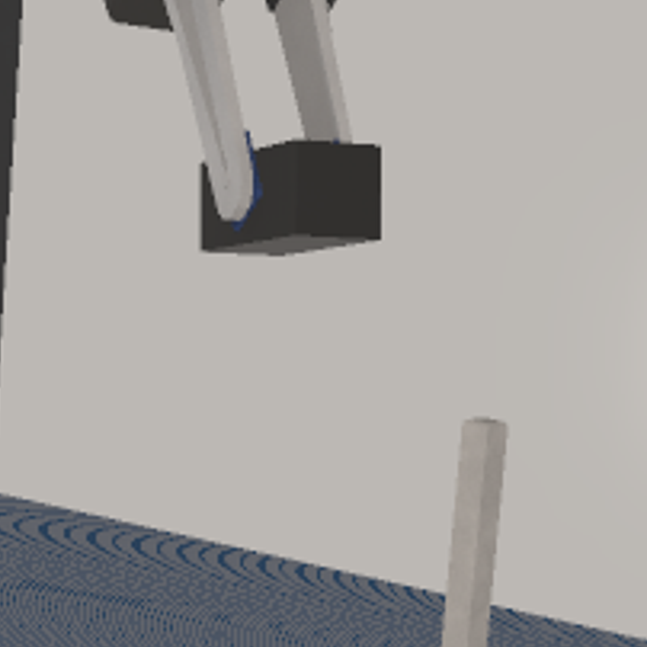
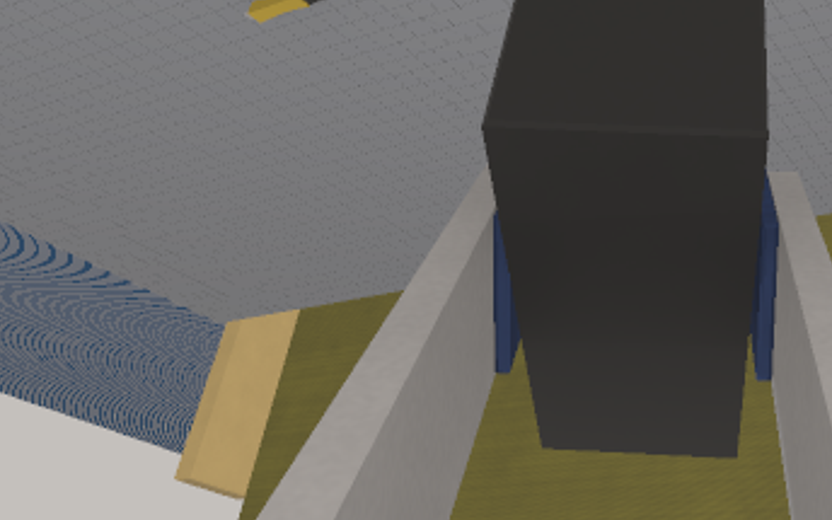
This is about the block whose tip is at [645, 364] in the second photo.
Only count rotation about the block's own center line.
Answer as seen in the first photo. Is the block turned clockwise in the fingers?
no

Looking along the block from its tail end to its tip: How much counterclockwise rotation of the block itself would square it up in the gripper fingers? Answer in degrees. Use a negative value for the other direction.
2

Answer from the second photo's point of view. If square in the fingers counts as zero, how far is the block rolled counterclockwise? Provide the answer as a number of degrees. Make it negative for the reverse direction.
-2

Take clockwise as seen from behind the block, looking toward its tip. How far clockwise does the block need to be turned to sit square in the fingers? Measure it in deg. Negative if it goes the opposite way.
-2
